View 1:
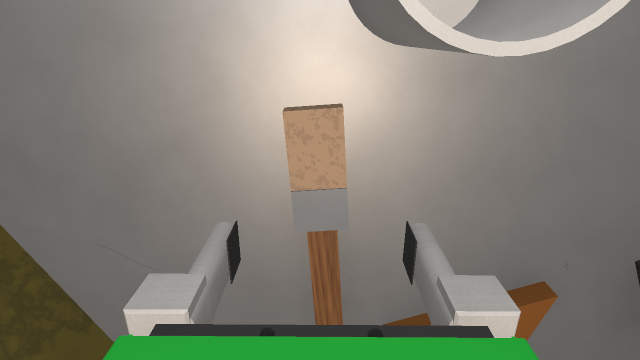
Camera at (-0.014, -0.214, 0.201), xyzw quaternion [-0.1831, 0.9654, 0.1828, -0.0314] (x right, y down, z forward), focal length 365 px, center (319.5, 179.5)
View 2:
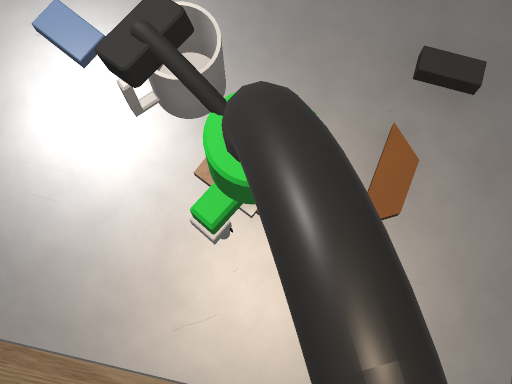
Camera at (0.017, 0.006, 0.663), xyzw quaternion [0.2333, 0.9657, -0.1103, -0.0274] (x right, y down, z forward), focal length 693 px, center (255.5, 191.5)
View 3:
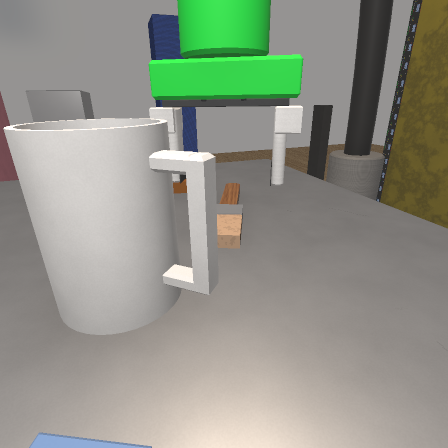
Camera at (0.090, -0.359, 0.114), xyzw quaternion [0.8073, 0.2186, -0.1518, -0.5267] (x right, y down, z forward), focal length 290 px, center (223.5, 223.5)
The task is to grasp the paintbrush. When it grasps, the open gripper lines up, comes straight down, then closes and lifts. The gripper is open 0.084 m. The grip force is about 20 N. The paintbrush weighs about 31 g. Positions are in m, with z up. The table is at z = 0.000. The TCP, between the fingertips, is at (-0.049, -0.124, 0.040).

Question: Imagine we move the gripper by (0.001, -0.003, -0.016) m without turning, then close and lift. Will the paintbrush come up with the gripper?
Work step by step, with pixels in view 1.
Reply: Open fingertips: (245, 221) and (399, 222)
Their height above the table: 0.024 m
Way in: clear.
Between the pads: nothing. They close 0.011 m short of it.
Answer: No
